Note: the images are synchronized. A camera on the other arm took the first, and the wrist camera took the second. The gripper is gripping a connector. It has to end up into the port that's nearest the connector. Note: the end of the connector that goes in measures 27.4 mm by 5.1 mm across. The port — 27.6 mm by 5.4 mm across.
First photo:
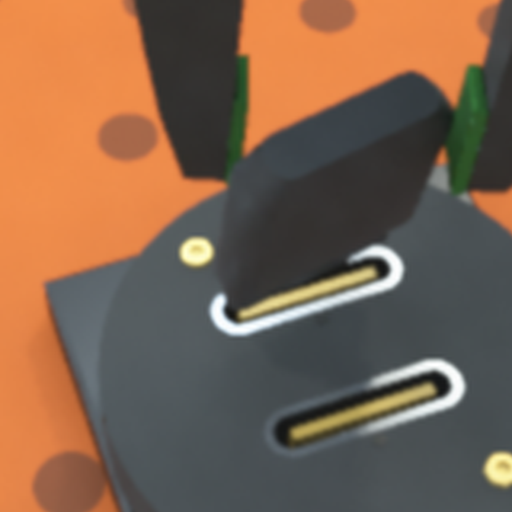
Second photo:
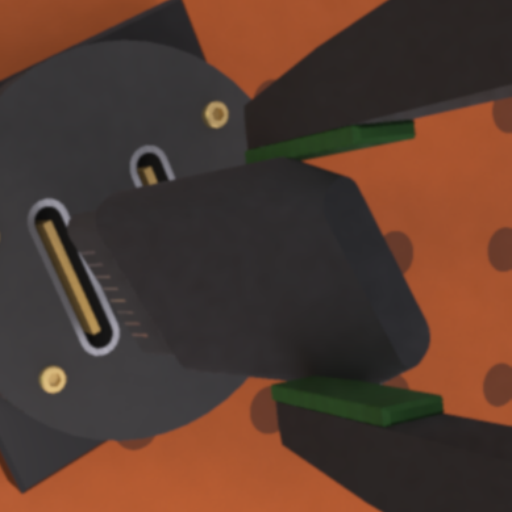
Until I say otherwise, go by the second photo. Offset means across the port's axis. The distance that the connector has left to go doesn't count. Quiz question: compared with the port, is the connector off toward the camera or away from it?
Away from it

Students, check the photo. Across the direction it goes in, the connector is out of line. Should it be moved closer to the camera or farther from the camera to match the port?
Closer

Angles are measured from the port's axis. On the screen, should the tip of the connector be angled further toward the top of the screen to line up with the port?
Yes

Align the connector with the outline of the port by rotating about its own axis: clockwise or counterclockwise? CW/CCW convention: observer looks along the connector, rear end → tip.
clockwise

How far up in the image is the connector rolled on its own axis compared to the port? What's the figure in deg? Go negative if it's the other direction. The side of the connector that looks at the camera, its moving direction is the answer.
-9.5

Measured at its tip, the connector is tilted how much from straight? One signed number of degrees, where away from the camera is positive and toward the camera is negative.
-10.3°

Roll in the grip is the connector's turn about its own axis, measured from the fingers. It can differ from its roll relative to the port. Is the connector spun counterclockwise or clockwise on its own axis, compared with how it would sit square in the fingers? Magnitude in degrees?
counterclockwise, 30.0°
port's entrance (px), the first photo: [307, 289]
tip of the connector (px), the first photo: [307, 262]
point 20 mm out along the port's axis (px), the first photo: [313, 210]
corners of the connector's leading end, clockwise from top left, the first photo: [218, 287], [375, 209], [394, 237], [235, 316]
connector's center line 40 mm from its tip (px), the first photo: [347, 137]
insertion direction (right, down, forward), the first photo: [0.00, 0.65, 0.76]
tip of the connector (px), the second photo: [114, 284]
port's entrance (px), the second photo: [74, 278]
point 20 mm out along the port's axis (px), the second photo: [133, 288]
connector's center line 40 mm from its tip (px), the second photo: [346, 275]
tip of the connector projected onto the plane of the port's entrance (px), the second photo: [85, 280]
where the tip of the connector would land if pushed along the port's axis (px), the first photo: [304, 301]
